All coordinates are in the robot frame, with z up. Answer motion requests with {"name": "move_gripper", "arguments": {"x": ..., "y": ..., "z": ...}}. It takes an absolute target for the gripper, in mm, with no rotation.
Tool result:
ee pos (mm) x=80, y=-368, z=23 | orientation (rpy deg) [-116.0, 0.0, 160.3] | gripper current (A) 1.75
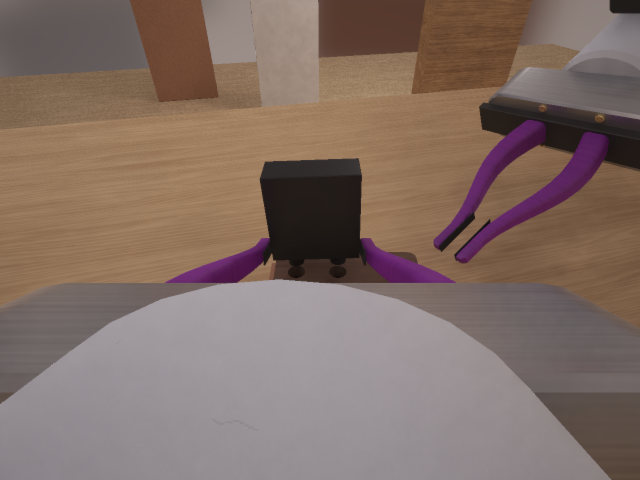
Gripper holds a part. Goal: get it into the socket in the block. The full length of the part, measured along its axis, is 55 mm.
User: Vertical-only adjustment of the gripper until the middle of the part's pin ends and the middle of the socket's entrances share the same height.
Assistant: {"name": "move_gripper", "arguments": {"x": 80, "y": -368, "z": 18}}
